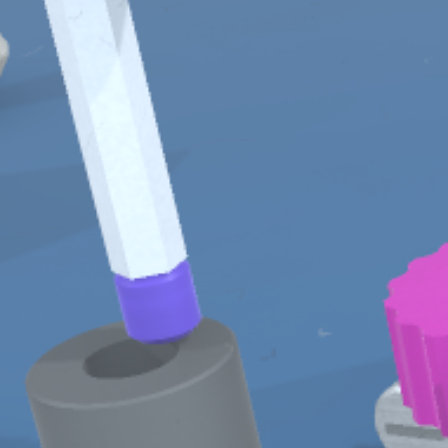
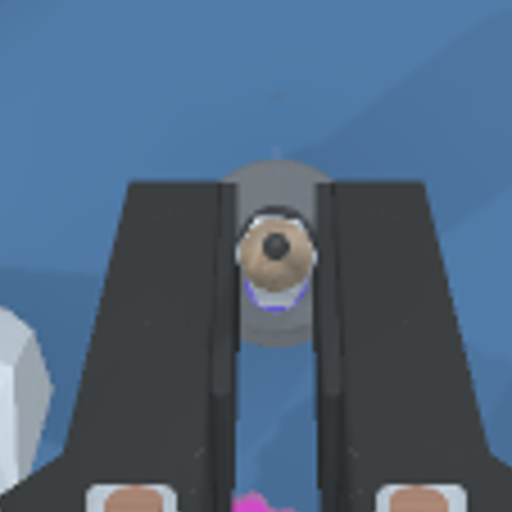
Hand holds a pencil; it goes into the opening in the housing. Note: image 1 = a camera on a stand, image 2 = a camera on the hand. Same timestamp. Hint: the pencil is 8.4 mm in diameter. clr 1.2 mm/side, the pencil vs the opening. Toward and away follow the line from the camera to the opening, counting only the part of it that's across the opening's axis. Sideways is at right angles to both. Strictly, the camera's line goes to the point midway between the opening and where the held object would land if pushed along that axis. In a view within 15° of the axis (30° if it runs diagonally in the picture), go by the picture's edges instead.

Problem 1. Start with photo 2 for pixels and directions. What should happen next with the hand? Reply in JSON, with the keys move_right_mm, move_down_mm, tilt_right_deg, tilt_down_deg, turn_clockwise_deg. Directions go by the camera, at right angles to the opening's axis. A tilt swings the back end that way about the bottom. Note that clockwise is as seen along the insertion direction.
{"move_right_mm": 0.1, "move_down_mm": -4.9, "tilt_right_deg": 0, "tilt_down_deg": 0, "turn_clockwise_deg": 0}

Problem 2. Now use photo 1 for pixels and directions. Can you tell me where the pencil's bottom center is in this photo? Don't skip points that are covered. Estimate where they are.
(166, 332)

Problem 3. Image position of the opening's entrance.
(131, 357)

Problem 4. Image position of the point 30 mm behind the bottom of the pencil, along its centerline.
(106, 84)

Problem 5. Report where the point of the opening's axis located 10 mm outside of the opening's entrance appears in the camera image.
(111, 277)

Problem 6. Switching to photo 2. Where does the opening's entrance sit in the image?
(277, 244)

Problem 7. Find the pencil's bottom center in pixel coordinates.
(276, 281)

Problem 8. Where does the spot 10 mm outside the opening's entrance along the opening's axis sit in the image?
(277, 240)

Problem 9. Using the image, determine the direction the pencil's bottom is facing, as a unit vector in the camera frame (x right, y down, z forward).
[0.00, 0.19, 0.98]

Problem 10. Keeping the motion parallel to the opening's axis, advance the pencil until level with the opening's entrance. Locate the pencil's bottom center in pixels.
(276, 281)

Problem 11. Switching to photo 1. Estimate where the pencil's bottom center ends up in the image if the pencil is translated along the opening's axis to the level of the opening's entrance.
(168, 340)

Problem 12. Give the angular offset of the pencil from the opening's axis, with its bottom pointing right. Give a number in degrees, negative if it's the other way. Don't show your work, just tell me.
0
